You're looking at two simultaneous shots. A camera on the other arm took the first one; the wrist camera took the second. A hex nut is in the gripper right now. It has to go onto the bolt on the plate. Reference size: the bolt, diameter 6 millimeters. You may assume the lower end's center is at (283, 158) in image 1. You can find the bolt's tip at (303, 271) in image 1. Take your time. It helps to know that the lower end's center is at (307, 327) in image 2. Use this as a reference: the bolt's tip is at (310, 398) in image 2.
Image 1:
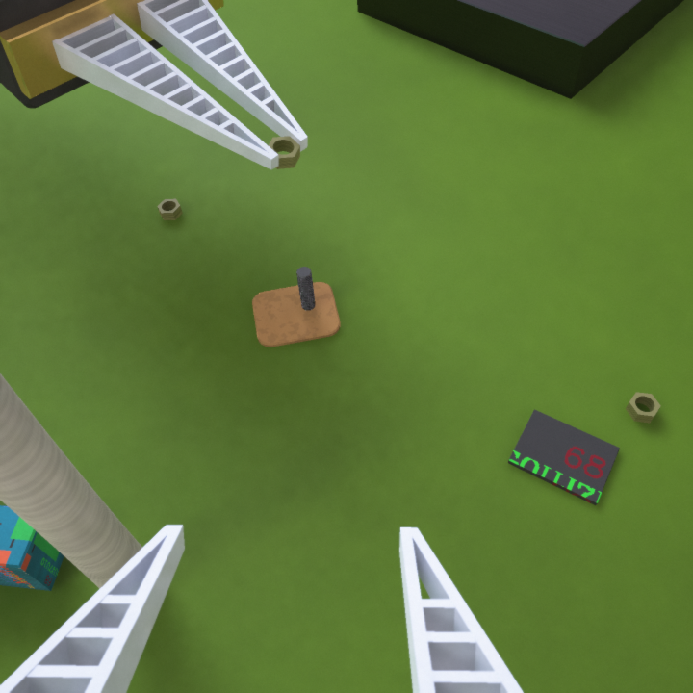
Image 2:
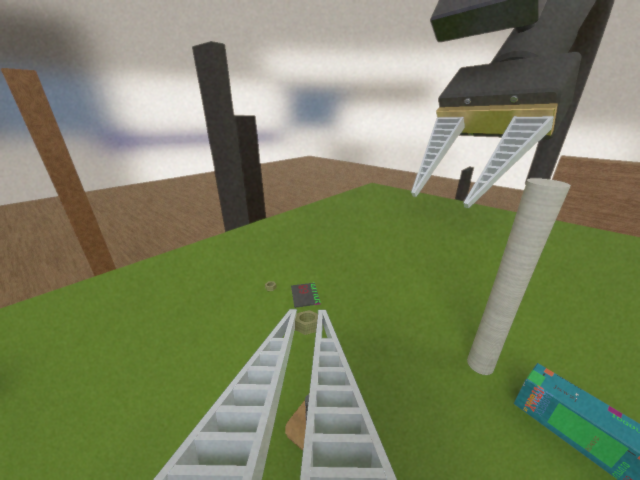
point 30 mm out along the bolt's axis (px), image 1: (296, 214)
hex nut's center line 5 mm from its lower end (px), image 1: (283, 147)
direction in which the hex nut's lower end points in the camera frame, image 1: [-0.08, 0.50, 0.86]
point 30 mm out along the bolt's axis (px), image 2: (308, 359)
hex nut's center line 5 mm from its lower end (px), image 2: (307, 317)
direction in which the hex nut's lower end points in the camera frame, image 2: [-0.01, 0.96, 0.29]
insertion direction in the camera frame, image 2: [-0.01, 0.90, 0.44]
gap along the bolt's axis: 53.2 mm
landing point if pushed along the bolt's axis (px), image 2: (310, 403)
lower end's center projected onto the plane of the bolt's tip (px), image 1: (299, 268)

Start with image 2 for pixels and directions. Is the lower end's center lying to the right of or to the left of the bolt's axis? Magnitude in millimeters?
0.2 mm left

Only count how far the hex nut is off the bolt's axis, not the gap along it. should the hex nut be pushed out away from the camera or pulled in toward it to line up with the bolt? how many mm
pushed out away from the camera, 2.4 mm

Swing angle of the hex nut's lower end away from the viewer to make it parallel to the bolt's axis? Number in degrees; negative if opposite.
9

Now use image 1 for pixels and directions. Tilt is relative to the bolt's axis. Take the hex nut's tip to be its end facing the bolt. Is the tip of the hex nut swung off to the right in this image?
No.

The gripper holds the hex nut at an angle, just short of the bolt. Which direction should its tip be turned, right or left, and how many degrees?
Right, 6 degrees
